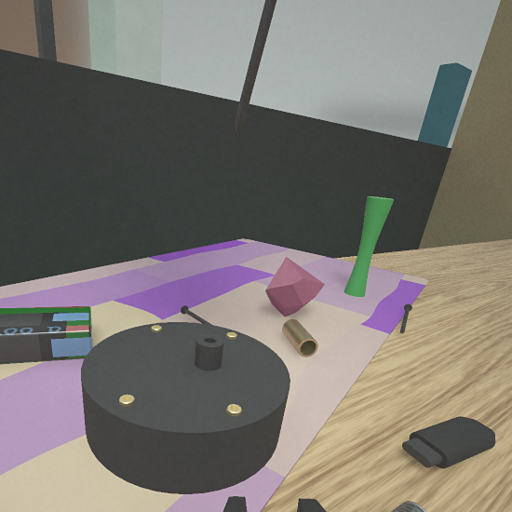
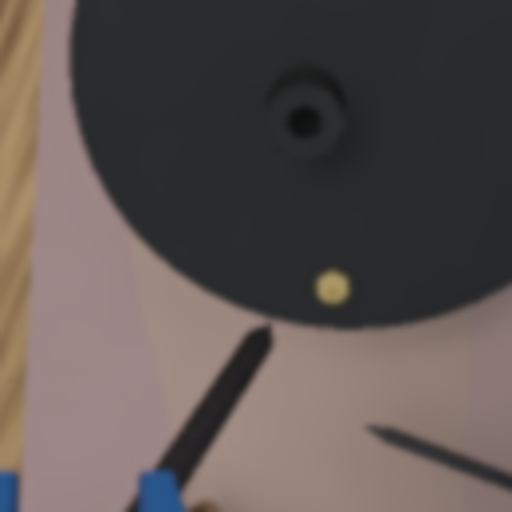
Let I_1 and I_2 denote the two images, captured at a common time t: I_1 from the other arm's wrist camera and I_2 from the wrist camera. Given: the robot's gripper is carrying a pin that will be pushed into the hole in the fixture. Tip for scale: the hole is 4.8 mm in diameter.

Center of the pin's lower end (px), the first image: (235, 135)
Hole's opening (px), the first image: (210, 339)
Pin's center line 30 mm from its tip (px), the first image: (267, 13)
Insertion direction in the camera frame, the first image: [-0.09, 0.90, 0.43]
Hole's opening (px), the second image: (305, 123)
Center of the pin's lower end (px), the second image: (269, 325)
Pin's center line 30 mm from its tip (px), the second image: (180, 461)
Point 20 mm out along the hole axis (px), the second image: (303, 166)
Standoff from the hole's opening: 73.5 mm
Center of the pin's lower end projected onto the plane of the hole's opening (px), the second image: (286, 118)
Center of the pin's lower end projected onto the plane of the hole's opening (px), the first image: (214, 342)

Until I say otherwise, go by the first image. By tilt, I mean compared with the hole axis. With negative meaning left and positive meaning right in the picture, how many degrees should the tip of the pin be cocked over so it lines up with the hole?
10.1°

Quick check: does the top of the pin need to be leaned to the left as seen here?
Yes.

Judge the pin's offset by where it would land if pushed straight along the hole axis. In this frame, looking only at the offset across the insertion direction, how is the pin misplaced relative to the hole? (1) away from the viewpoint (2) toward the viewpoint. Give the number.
2

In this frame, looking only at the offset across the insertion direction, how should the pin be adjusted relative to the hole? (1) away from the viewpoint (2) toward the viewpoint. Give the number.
1

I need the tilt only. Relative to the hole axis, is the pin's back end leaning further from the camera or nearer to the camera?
Nearer

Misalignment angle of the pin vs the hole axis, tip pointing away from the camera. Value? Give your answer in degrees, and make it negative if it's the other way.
6.8

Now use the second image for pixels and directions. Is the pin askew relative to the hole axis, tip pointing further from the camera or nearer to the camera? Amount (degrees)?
Further, 0.5°

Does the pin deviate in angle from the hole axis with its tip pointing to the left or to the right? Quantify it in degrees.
Right, 12.1°
